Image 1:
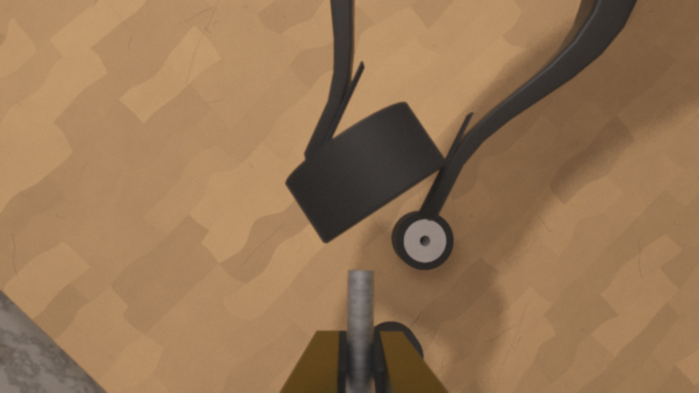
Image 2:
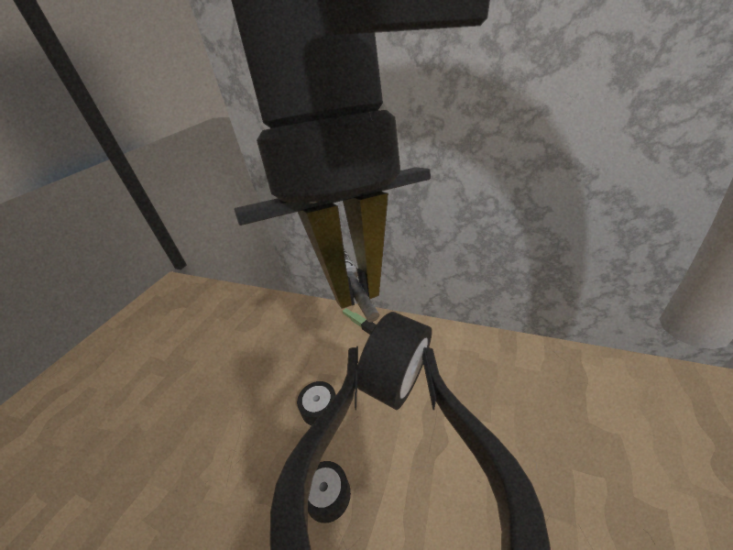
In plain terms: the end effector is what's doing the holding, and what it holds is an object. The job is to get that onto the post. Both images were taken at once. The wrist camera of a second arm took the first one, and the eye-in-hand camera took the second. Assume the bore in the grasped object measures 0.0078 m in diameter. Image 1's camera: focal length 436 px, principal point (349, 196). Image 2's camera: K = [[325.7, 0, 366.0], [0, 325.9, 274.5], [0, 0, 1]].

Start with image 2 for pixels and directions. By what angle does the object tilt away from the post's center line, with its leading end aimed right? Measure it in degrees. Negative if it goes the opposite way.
-33

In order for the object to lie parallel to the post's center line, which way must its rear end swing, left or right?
Left

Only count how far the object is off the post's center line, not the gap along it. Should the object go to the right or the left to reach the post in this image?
The right

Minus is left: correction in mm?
7.1 mm
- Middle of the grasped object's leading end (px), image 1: (386, 204)
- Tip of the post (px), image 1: (361, 270)
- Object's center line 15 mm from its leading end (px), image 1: (357, 161)
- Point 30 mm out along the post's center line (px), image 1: (362, 165)
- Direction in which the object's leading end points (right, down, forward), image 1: [0.55, 0.83, -0.06]
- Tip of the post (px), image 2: (373, 317)
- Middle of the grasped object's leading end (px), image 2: (377, 349)
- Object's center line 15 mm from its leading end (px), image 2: (403, 362)
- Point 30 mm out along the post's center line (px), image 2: (400, 361)
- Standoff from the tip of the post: 18.7 mm
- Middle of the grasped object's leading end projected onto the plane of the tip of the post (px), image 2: (361, 323)
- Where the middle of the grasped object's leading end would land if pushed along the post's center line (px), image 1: (385, 270)
